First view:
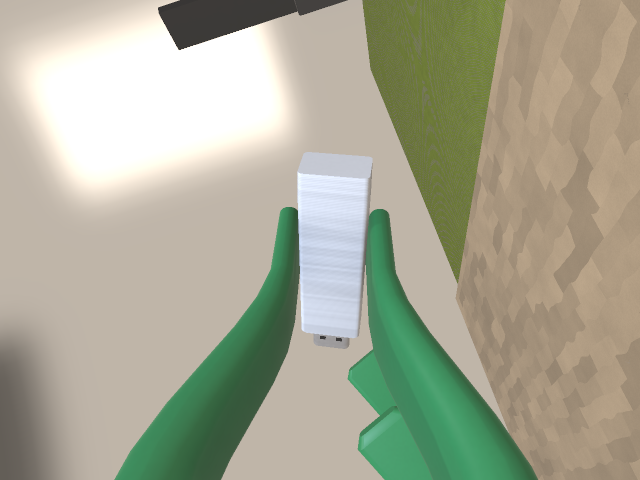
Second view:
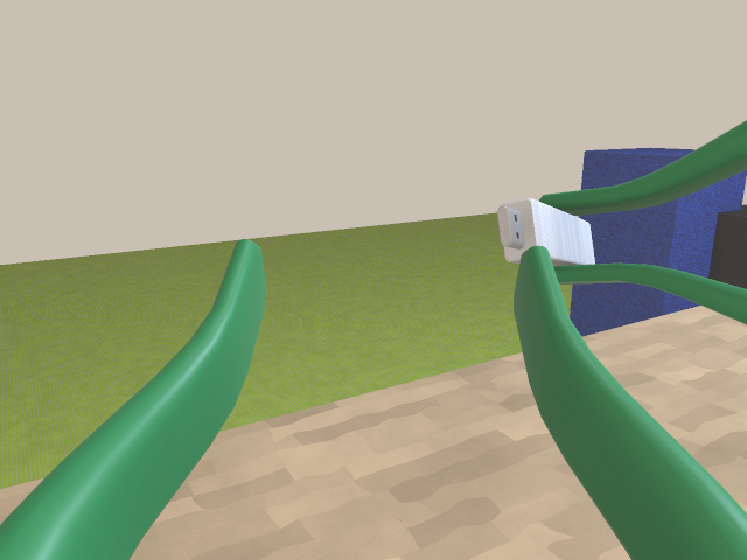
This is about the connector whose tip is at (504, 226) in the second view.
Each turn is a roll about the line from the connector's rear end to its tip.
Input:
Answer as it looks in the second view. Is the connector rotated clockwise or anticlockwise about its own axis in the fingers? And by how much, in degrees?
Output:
anticlockwise, 6°
